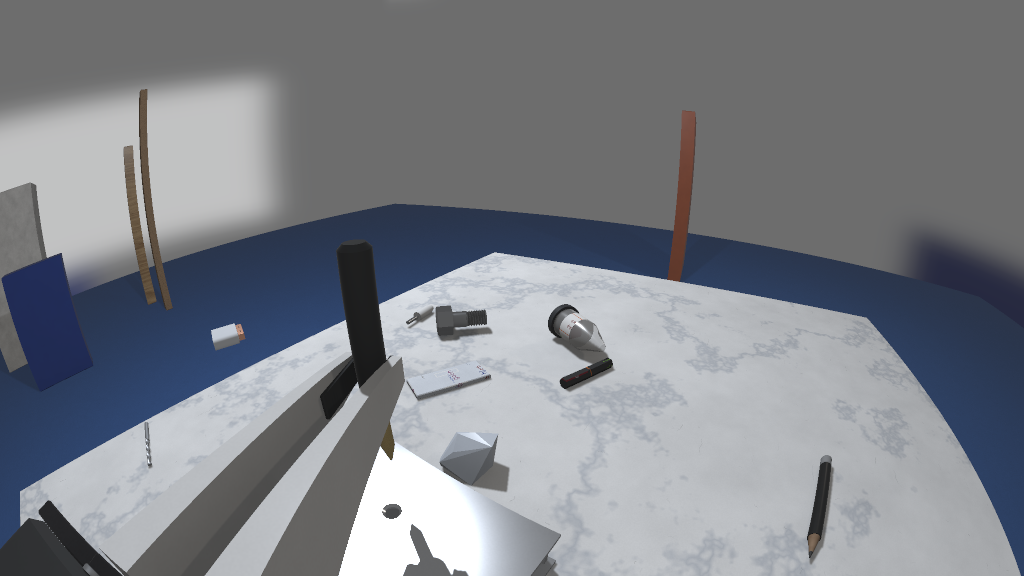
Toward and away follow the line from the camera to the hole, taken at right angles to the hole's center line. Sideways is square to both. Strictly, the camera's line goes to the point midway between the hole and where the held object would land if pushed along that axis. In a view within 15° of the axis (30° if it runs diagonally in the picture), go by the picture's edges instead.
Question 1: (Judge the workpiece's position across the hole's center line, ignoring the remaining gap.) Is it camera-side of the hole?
No.
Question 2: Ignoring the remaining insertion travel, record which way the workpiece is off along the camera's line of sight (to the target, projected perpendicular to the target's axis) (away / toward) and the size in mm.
Away, 7.5 mm
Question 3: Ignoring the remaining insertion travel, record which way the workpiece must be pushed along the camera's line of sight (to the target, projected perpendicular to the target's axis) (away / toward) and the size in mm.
Toward, 7.5 mm
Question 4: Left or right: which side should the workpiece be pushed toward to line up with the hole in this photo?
left
